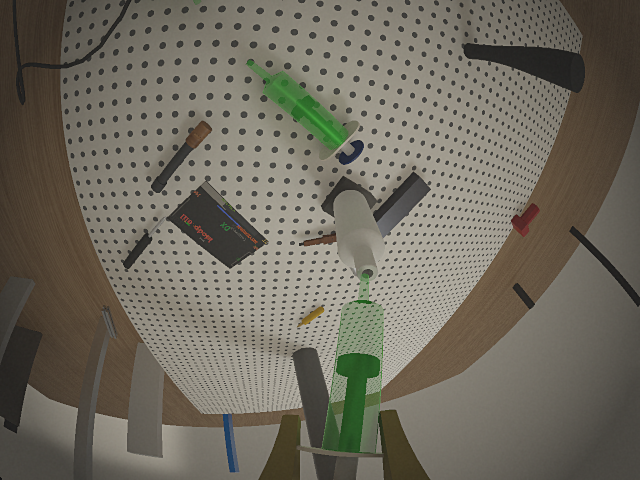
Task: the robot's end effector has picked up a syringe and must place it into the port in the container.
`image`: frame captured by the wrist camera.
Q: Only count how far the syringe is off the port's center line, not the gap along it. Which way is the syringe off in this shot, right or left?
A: It's off to the left.
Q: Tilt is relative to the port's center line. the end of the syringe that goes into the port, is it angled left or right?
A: right
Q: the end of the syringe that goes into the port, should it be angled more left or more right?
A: left
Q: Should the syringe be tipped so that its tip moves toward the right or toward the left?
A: Its tip should move toward the left.
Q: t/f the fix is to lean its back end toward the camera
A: true
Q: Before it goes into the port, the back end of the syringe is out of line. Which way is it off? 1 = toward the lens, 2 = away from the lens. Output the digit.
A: 2
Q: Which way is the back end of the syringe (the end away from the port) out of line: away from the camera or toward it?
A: Away from the camera
